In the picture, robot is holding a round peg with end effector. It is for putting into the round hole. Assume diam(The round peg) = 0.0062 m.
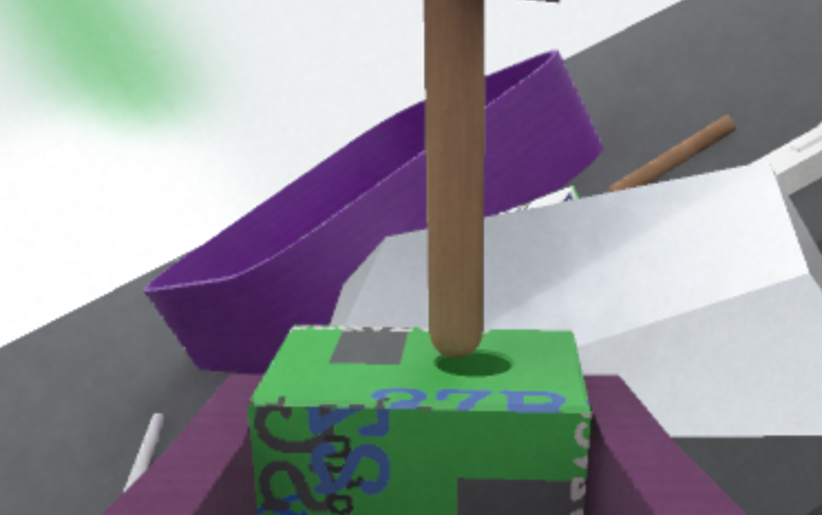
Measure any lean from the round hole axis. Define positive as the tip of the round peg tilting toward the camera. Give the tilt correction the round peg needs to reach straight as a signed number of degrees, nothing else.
-2
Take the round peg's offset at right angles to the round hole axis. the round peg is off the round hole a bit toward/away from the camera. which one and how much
away, 1.4 mm
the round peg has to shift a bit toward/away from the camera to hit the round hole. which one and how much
toward, 1.4 mm
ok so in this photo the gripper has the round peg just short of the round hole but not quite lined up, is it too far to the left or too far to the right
too far to the left
